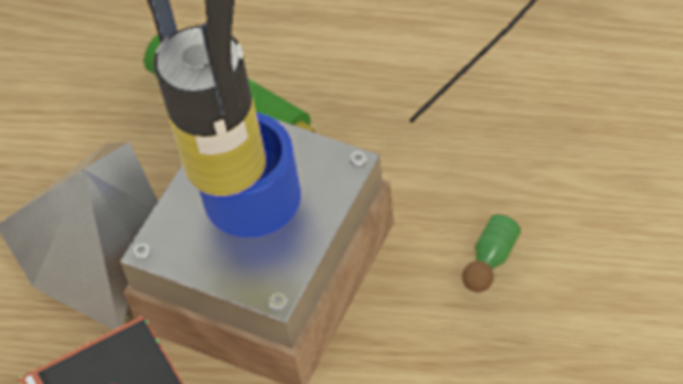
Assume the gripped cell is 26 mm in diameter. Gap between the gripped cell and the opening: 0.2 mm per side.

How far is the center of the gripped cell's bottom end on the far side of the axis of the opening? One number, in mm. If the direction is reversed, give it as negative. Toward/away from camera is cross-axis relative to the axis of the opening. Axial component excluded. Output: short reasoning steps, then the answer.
Bottom at x=224, y=163, opening at x=241, y=151
Gap along the axis ≈ 0.2 mm
Pushed straight in, it lands at x=225, y=163
Its miss has a component of 7.8 px to the near side
Scale that way ≈ 2.48 px/mm
Offset = 7.8 / 2.48 = 3.1 mm
Answer: -3.1
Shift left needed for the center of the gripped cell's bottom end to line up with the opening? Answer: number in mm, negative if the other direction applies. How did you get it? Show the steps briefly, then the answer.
Bottom at x=224, y=163, opening at x=241, y=151
Gap along the axis ≈ 0.2 mm
Pushed straight in, it lands at x=225, y=163
Its miss has a component of 18.9 px left
Scale that way ≈ 3.13 px/mm
Offset = 18.9 / 3.13 = 6.0 mm
Answer: -6.0
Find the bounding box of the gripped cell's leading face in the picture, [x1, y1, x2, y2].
[184, 131, 265, 196]
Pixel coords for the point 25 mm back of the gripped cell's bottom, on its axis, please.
x=212, y=113
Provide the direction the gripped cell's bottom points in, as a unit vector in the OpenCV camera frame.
[0.03, 0.49, 0.87]
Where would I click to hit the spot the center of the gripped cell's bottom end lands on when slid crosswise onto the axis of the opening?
x=241, y=151
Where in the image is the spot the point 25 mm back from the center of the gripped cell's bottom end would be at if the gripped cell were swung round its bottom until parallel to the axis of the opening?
x=212, y=113
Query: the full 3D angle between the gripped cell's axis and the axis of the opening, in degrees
0
